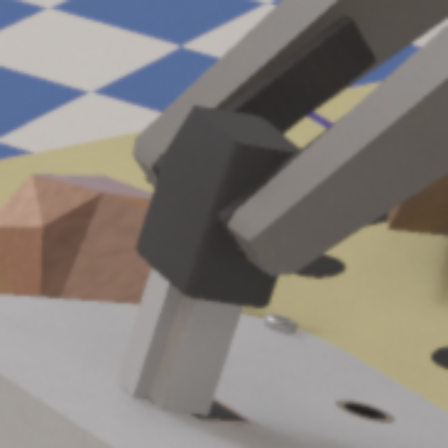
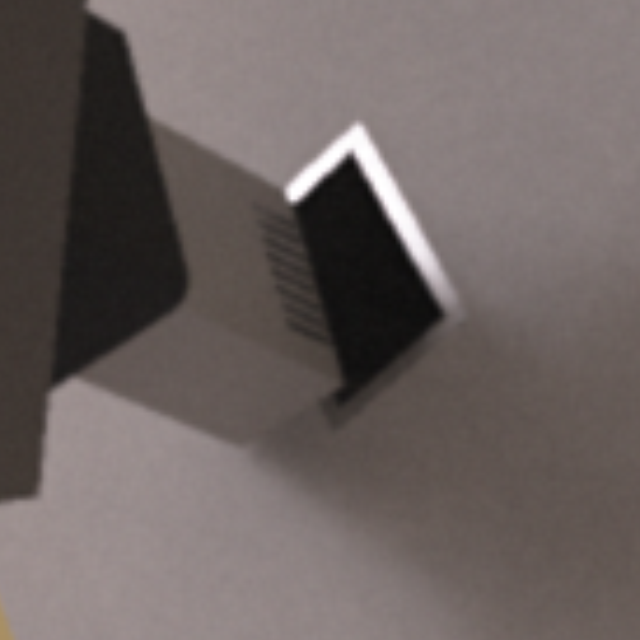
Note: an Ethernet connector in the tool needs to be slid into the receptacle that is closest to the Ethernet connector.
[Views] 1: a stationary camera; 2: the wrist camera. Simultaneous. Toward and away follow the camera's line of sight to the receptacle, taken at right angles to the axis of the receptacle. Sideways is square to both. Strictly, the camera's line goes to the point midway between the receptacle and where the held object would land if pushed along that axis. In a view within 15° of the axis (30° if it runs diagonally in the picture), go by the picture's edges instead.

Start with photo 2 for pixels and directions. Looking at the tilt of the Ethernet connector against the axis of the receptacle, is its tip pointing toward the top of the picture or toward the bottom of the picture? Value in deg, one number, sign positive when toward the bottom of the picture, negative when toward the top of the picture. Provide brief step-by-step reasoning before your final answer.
Tip at (267, 320)
10 mm back along its center line: (138, 257)
If it were straight, that would be at (136, 251)
The difference has a component of 4.4 px toward the bottom of the picture
At about 21.18 px/mm, that's 4.4 / 21.18 = 0.2 mm
Its rear end leans asin(0.2 / 10) = 1° that way, so its tip points toward the top of the picture
Answer: -1
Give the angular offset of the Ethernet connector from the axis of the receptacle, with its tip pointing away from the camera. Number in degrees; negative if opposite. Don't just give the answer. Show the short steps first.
If it were straight, the Ethernet connector would be seen about 44° from end-on
It's seen about 43° from end-on
Its rear end leans 44 - 43 = 1° nearer to the camera, so its tip points further from the camera
Answer: 1
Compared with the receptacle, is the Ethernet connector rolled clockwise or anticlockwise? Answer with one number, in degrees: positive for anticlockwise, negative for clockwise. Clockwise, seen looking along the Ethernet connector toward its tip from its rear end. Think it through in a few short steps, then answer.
Across its tip, its midline runs from (201, 362) to (335, 277)
Matched to the receptacle, that would run from (206, 376) to (330, 263)
So it's rolled about 11° clockwise
Answer: -11
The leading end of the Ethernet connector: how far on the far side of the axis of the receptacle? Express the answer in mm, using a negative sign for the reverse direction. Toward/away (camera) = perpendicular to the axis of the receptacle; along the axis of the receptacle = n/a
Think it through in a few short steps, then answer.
Photo 2: tip at (267, 320), receptacle at (346, 276)
Photo 1: tip at (163, 394), receptacle at (197, 402)
Let g be the gap along the axis, d the offset away from photo 2's camera, and s the offset downward in photo 2
s ≈ 3.8 mm
In photo 2 it looks 2.3 mm out along the axis: 0.69 g + 0.73 d - 0.02 s = 2.3
In photo 1 it looks -0.3 mm out along the axis: 0.97 g + 0.09 d - 0.24 s = -0.3
Solving: g = 0.4 mm, d = 2.9 mm
Answer: 2.9
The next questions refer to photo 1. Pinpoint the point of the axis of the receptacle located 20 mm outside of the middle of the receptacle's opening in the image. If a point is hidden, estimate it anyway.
(243, 248)
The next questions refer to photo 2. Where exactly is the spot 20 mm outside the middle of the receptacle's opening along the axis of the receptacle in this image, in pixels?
(75, 122)
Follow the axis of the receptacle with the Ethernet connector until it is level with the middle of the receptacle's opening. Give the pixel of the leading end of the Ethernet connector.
(271, 322)
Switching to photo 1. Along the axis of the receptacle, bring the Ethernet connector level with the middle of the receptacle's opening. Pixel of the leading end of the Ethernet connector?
(162, 397)
